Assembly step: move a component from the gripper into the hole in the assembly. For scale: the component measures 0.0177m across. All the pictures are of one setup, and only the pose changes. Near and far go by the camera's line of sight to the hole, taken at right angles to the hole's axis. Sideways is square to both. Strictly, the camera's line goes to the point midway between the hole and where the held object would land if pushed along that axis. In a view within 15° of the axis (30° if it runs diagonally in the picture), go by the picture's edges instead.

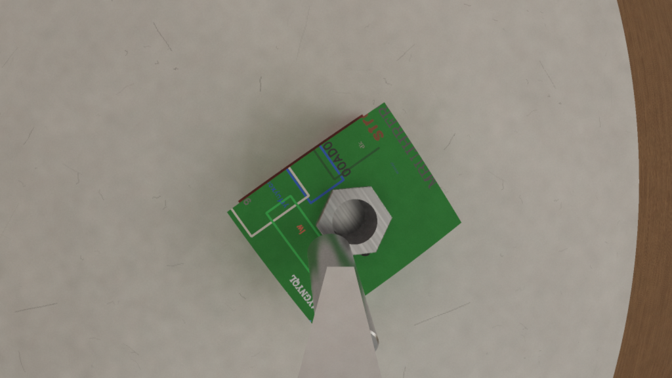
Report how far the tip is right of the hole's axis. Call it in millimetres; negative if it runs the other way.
-12.8
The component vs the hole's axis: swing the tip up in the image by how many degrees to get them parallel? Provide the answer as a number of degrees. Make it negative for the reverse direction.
-22
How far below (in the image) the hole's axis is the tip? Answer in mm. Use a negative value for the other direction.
10.5
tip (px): (329, 252)
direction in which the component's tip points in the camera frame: [-0.13, -0.41, 0.90]

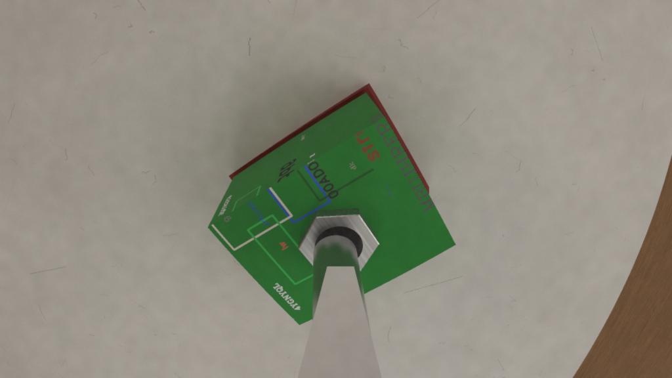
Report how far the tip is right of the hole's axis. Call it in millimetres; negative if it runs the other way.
-1.8
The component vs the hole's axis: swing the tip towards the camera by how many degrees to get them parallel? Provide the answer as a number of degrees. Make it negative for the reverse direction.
1
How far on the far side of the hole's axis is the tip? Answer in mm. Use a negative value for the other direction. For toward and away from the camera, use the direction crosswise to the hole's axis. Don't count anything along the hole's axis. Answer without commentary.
0.0
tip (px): (335, 254)
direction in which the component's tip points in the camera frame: [-0.05, -0.39, 0.92]

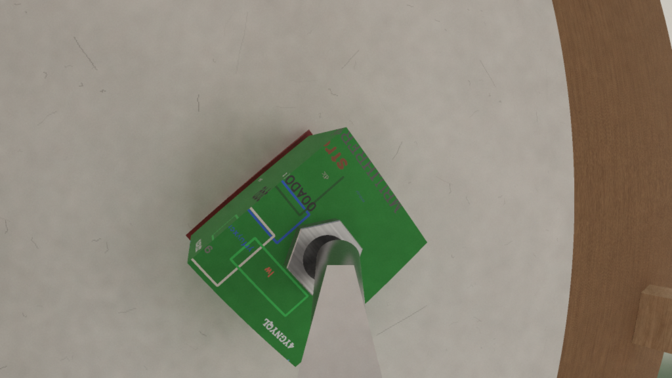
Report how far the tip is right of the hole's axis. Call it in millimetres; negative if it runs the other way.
3.8
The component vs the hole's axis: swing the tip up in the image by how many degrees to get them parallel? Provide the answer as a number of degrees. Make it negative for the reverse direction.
-15
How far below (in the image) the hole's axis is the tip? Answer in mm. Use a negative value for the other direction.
-0.6
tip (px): (338, 258)
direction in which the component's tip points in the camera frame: [0.00, -0.33, 0.94]

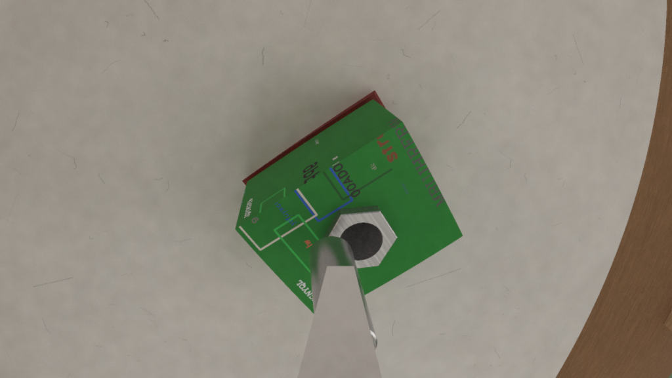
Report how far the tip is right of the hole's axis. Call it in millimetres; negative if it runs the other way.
-14.0
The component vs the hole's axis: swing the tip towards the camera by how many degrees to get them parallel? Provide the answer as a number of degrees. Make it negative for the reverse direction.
1
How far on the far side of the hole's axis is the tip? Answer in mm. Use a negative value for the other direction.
-7.6
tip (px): (330, 255)
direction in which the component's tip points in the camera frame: [-0.11, -0.38, 0.92]

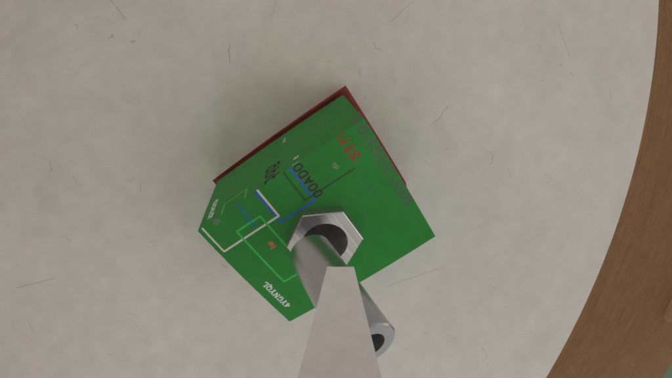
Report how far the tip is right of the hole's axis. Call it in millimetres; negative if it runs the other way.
-6.5
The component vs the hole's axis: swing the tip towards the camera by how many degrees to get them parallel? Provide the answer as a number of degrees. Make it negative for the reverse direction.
-3
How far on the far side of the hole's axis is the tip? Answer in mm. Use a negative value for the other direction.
-5.3
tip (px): (311, 253)
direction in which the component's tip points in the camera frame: [-0.39, -0.40, 0.83]

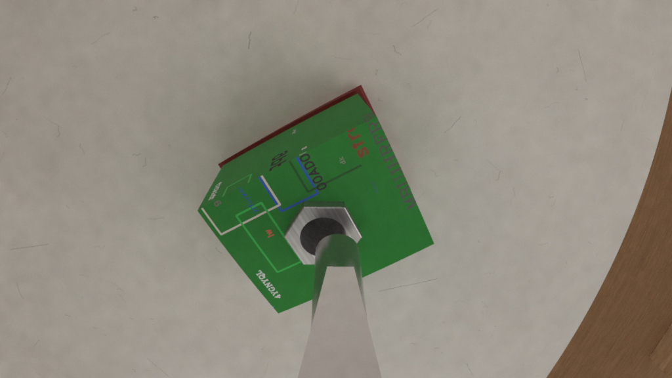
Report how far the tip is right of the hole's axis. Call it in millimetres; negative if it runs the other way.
5.2
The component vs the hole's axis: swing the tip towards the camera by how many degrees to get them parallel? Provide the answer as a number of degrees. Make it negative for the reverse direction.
1
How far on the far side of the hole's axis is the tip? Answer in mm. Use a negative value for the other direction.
0.0
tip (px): (337, 252)
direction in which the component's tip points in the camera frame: [-0.01, -0.41, 0.91]

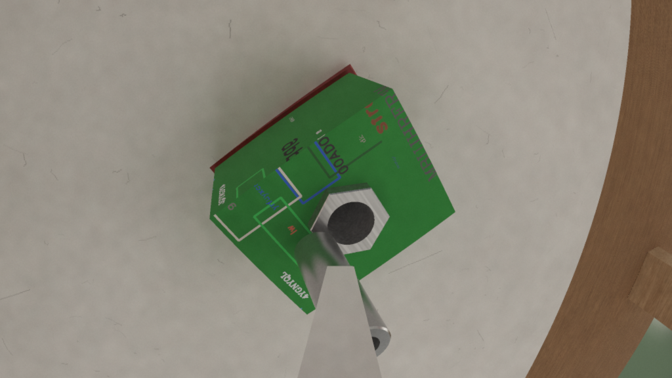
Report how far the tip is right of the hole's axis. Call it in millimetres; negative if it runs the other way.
-17.7
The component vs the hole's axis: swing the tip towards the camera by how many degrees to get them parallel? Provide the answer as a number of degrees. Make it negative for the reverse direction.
-4
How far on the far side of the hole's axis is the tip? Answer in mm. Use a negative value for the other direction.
0.9
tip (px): (315, 250)
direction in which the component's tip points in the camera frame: [-0.32, -0.44, 0.84]
